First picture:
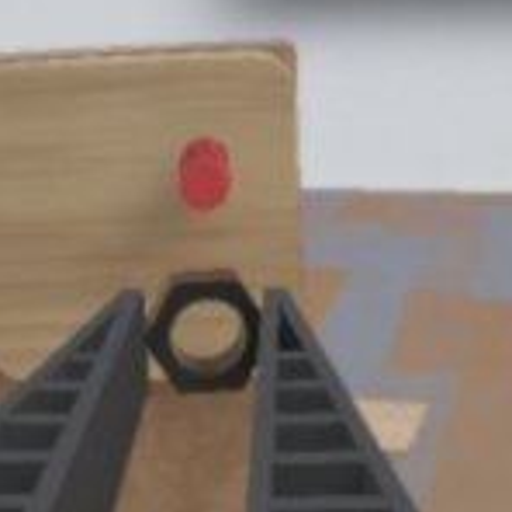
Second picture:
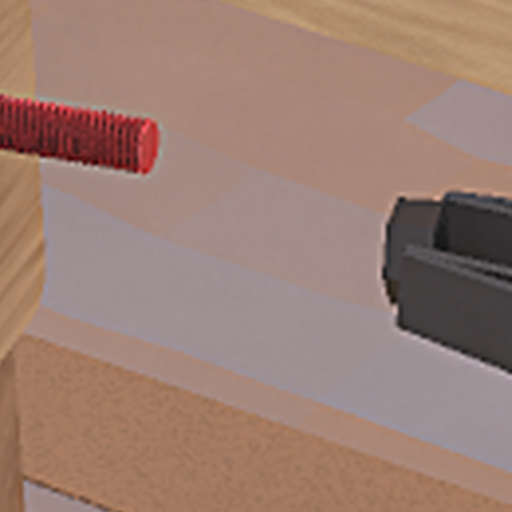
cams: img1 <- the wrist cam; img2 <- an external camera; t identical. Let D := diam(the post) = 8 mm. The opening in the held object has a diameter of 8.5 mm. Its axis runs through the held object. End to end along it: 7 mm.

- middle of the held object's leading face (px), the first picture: x=203, y=322
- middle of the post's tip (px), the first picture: x=204, y=185
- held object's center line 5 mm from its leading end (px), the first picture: x=207, y=333
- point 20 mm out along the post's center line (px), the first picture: x=203, y=213
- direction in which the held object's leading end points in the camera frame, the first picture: [-0.04, -0.16, 0.99]
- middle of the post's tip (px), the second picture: x=150, y=147
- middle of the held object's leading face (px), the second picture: x=392, y=250
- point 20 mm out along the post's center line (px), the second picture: x=285, y=170
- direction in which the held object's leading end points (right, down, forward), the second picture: [-0.97, -0.11, 0.20]
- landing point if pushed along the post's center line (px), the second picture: x=151, y=209
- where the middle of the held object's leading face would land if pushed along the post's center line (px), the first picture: x=204, y=249
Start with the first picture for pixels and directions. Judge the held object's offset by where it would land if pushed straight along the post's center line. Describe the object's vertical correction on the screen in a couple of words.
Move it up
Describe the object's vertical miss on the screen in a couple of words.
Too far down
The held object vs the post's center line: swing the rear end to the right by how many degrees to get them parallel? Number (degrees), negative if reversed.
-4.8
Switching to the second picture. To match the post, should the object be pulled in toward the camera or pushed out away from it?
Pulled in
